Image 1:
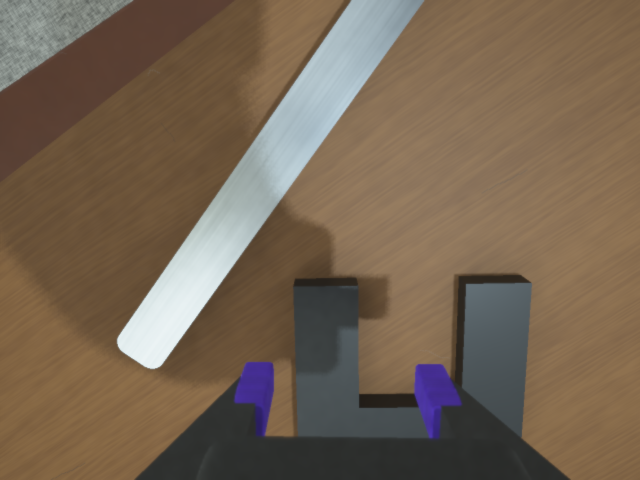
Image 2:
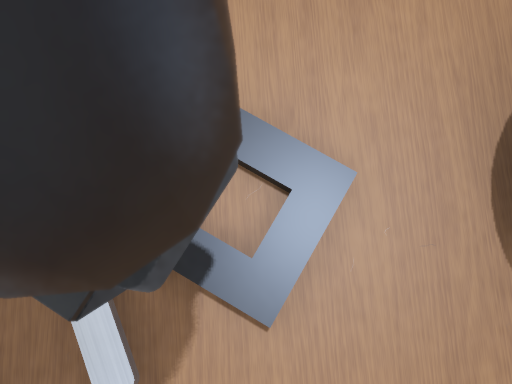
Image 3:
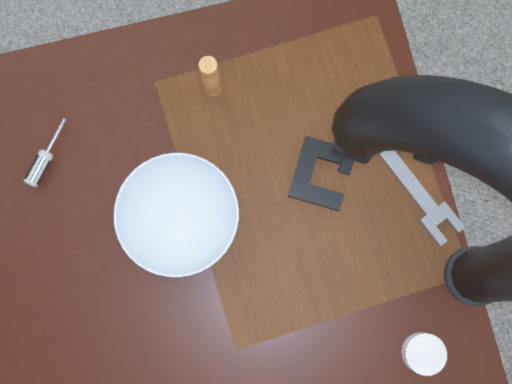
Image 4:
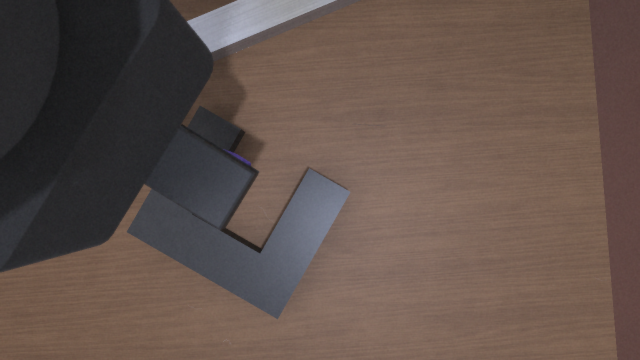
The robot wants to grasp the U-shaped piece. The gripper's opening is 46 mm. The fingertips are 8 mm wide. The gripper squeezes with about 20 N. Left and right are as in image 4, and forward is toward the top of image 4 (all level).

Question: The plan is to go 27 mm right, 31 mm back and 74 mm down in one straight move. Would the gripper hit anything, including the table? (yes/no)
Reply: yes
